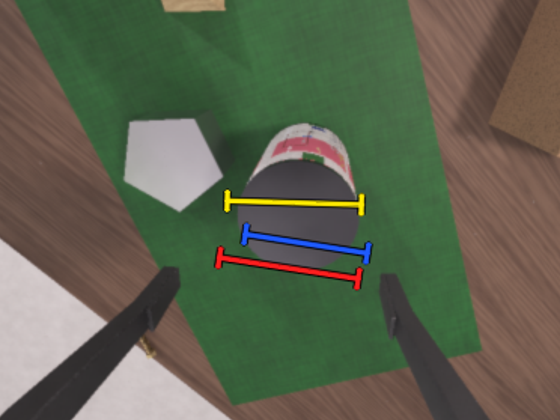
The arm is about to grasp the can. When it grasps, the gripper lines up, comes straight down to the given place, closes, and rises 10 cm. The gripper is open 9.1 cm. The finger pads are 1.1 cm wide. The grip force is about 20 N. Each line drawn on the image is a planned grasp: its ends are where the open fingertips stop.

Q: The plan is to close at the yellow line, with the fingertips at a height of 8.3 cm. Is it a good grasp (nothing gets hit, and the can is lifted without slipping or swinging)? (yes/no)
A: yes
